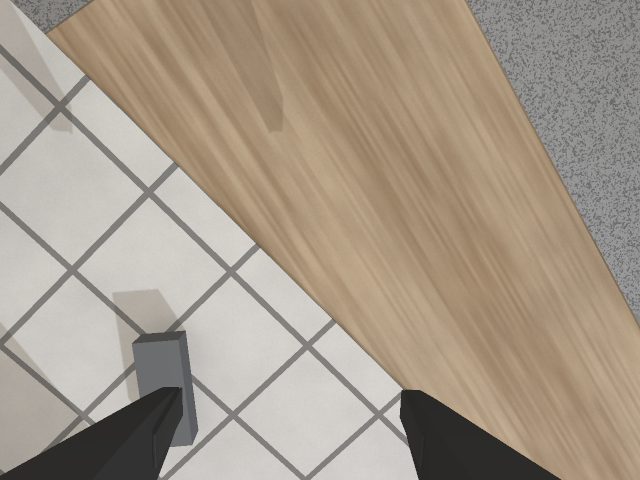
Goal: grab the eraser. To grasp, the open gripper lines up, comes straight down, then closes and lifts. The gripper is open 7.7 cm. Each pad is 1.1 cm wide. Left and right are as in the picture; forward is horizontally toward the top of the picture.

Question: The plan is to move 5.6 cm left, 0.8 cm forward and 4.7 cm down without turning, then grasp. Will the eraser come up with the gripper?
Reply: Yes

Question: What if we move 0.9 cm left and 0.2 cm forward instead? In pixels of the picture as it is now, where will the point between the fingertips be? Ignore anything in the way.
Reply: (268, 397)

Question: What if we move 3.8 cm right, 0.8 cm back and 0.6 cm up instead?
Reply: (401, 430)
